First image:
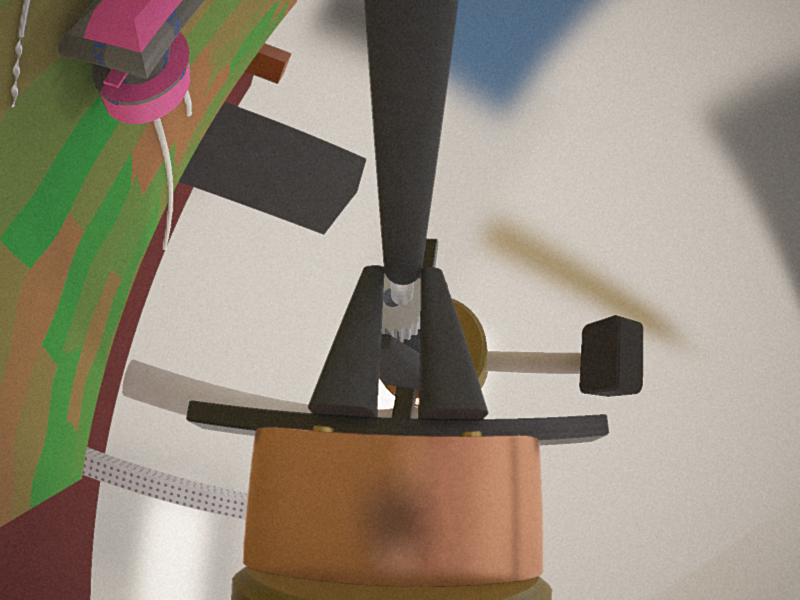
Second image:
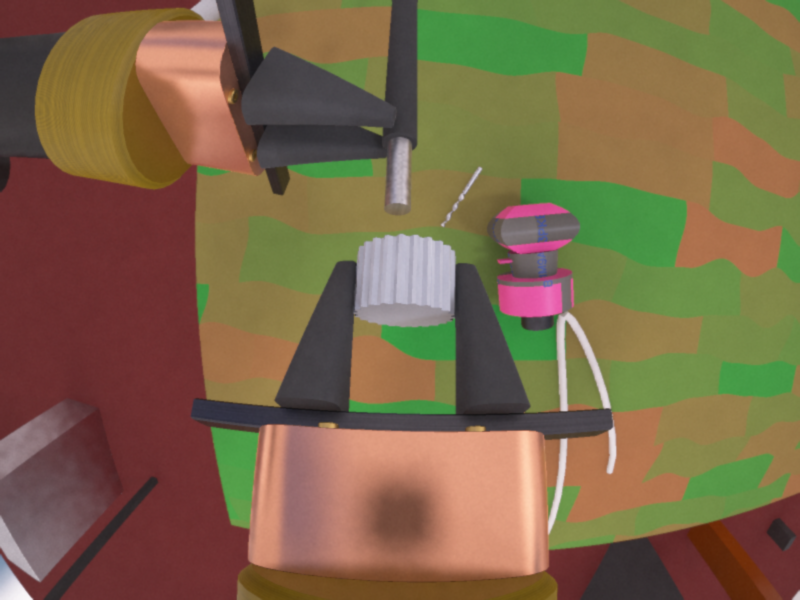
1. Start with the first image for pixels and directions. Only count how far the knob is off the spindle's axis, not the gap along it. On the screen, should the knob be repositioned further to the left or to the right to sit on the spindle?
It should be repositioned further to the right.
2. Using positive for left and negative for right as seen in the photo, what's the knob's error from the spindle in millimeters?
+3.6 mm
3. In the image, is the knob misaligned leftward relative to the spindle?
Yes
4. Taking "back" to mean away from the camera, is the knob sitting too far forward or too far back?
too far back
